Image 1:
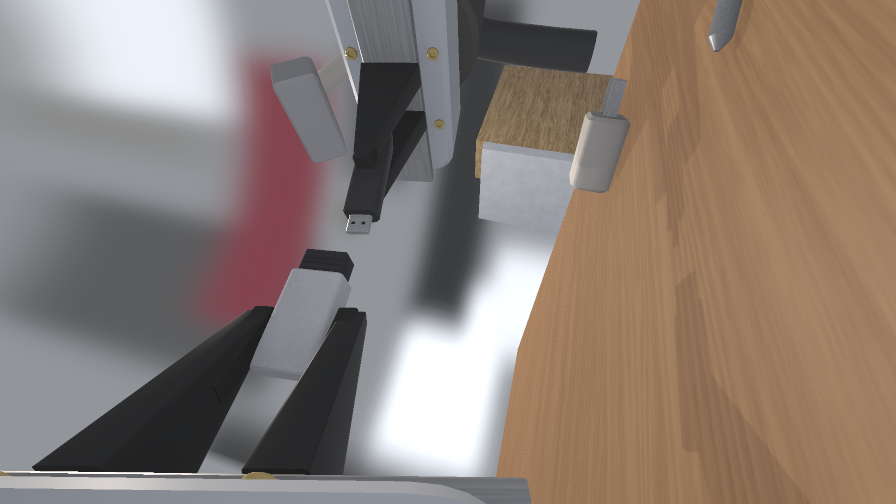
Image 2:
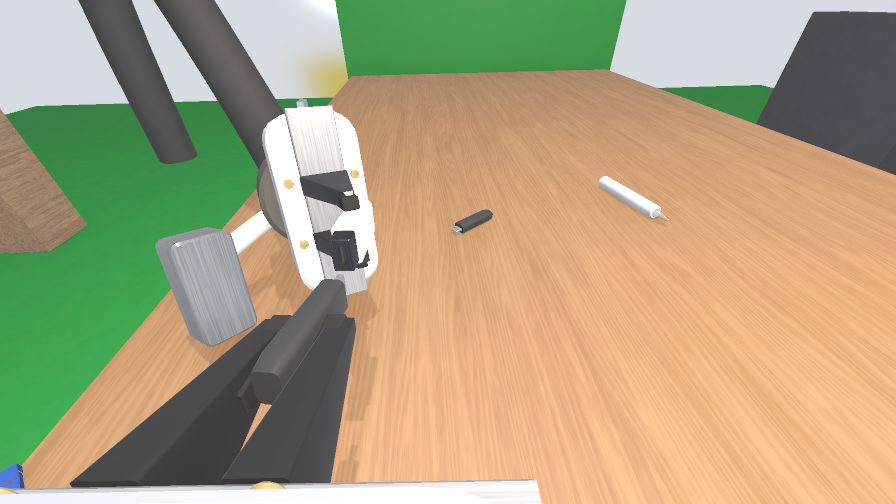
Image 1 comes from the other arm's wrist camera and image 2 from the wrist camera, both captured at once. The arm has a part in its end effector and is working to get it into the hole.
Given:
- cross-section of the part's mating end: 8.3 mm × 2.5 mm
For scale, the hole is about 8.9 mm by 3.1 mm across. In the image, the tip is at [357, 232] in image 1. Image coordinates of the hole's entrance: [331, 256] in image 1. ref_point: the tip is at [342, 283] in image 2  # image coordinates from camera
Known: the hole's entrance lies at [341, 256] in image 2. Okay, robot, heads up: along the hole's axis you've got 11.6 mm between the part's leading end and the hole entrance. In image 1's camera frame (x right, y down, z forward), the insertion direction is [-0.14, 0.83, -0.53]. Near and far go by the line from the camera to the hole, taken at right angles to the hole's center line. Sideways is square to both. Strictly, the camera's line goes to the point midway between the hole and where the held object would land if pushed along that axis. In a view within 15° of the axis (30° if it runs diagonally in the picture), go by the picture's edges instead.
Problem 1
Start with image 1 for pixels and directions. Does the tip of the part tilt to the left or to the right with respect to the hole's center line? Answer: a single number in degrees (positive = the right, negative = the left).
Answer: +6
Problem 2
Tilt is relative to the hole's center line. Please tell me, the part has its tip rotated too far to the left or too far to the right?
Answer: Too far to the right.
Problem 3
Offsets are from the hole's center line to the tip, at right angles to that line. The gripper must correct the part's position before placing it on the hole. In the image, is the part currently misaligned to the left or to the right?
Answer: To the right
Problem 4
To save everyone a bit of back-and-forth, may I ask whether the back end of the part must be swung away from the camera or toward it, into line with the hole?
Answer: Away
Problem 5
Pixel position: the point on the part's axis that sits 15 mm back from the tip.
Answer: [365, 197]
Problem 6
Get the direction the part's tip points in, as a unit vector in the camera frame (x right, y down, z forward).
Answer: [-0.07, 0.88, -0.46]
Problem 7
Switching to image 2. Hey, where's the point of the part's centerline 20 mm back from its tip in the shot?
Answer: [318, 317]
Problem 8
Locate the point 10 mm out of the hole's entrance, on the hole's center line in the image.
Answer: [334, 270]
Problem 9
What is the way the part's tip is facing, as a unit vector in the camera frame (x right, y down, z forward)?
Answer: [0.07, -0.42, 0.90]
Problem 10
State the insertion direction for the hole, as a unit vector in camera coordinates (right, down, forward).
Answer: [-0.01, -0.48, 0.88]
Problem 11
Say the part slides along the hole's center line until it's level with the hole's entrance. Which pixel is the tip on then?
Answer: [349, 266]
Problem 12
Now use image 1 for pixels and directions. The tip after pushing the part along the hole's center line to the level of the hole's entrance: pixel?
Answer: [347, 261]
